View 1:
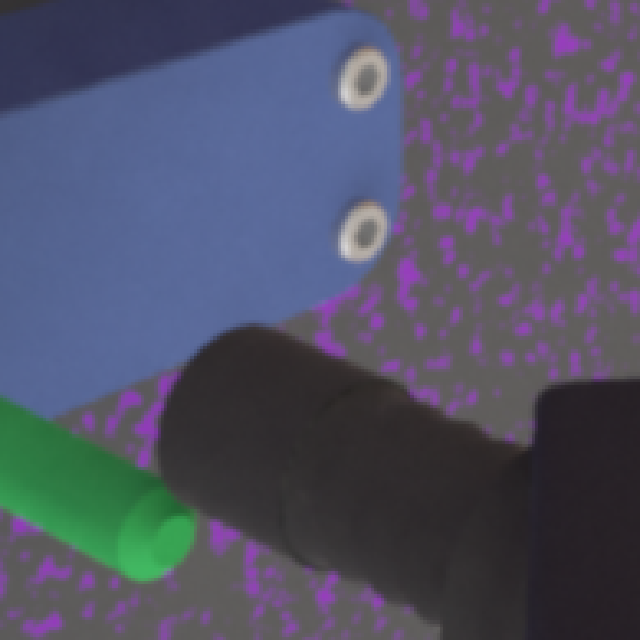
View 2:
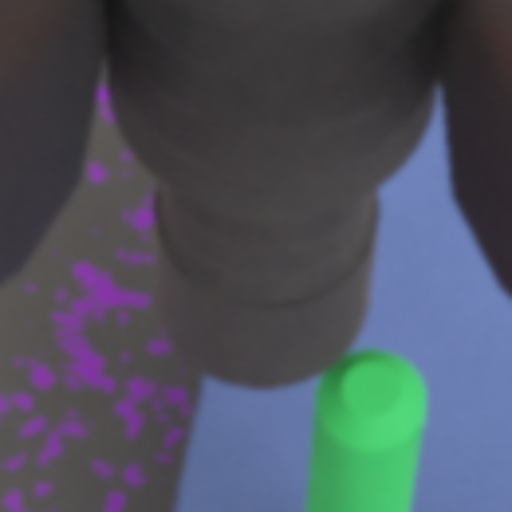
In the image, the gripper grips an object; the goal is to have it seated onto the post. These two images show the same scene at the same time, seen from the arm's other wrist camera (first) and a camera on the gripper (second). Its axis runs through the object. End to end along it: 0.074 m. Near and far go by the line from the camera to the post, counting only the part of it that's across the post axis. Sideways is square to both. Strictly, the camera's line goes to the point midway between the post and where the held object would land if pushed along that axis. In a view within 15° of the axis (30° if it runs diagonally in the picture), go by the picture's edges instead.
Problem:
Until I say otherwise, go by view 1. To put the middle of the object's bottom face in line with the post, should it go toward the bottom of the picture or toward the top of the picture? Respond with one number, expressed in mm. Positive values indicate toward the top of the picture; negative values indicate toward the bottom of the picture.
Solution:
-7.4
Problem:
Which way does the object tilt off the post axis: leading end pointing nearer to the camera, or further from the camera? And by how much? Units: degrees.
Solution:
0°
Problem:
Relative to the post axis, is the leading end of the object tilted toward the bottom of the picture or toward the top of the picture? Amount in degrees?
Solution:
0°
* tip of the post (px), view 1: (172, 541)
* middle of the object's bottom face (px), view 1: (228, 415)
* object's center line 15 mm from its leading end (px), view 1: (429, 512)
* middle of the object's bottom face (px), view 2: (263, 294)
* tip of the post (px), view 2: (372, 389)
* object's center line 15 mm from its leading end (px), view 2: (269, 153)
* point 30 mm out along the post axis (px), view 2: (408, 93)
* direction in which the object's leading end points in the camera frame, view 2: [-0.13, 0.50, 0.86]
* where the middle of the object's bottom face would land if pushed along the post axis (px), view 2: (263, 295)
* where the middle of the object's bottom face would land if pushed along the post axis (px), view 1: (226, 414)
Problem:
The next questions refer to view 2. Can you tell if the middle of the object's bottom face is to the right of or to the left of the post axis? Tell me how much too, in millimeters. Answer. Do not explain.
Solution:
5.8 mm left
